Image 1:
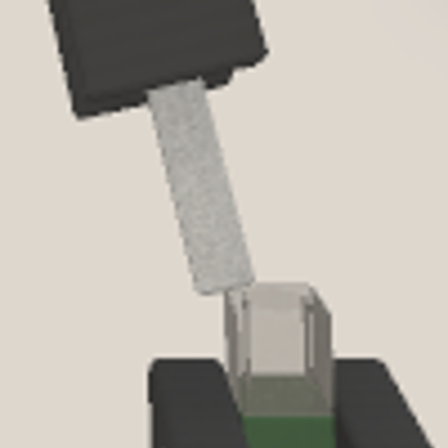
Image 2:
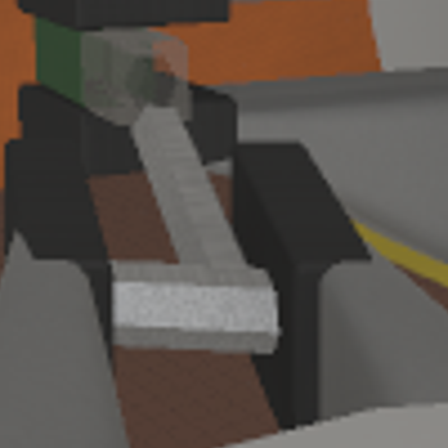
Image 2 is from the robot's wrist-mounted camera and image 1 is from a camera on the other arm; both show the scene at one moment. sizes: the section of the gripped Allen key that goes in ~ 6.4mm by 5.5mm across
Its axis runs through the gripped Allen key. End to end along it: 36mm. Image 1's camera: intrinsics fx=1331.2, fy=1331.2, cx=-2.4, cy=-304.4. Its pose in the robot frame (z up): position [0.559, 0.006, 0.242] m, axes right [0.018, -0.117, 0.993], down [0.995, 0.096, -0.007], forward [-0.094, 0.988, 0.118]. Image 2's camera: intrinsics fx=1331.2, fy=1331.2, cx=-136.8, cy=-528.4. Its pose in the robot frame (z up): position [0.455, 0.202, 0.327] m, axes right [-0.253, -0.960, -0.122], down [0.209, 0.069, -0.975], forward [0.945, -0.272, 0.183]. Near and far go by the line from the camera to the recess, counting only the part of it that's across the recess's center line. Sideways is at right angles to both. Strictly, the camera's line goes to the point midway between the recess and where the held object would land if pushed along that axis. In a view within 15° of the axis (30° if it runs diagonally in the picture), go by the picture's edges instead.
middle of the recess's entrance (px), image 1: (276,299)
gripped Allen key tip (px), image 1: (226,289)
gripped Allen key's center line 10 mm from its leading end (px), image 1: (198,180)
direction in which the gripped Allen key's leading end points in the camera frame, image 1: [0.21, 0.91, -0.36]
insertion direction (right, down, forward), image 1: [0.00, 1.00, -0.10]
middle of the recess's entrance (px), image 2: (151,82)
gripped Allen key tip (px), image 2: (158,129)
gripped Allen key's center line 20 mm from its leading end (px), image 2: (199,227)
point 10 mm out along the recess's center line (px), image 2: (193,101)
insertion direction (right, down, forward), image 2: [-0.25, 0.22, 0.94]
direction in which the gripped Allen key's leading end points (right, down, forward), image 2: [0.02, 0.02, 1.00]
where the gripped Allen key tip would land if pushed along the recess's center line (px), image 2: (154,127)
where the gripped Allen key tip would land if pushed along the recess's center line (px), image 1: (226,300)
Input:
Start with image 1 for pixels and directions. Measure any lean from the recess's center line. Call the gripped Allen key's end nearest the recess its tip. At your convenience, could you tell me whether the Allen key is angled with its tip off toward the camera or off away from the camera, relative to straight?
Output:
Toward
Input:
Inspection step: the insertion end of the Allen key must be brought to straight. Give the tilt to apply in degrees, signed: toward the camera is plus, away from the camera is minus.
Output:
-14°
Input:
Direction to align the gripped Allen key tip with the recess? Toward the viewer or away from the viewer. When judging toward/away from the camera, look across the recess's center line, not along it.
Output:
away
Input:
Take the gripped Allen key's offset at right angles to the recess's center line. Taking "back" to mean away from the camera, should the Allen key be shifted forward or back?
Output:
back
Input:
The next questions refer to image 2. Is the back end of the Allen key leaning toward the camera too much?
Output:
Yes
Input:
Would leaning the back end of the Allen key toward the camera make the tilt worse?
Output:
Yes
